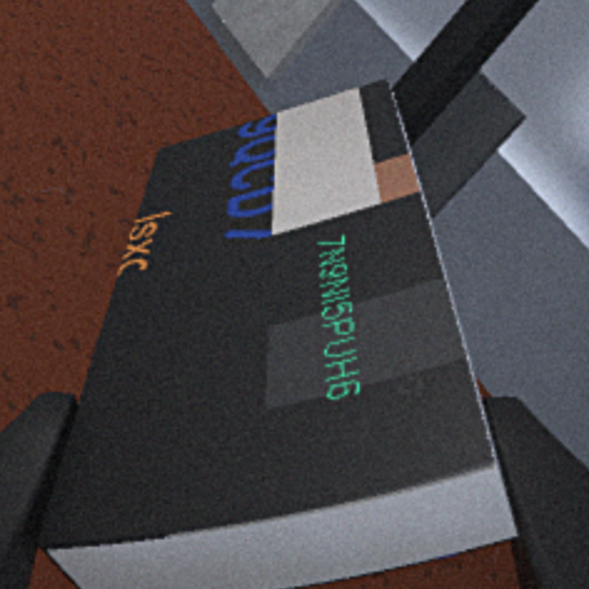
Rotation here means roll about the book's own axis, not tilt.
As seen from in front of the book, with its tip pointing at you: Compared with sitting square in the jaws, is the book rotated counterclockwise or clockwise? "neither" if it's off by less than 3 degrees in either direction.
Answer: Clockwise

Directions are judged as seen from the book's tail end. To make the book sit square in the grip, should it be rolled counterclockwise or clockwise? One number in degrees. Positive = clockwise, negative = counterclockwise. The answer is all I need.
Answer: +19

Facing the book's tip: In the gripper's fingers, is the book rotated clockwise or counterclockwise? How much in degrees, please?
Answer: Clockwise, 19 degrees

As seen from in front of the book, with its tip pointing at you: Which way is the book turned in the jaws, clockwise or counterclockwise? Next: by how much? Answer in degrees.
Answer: Clockwise, 19 degrees

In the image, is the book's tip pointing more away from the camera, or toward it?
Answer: Away
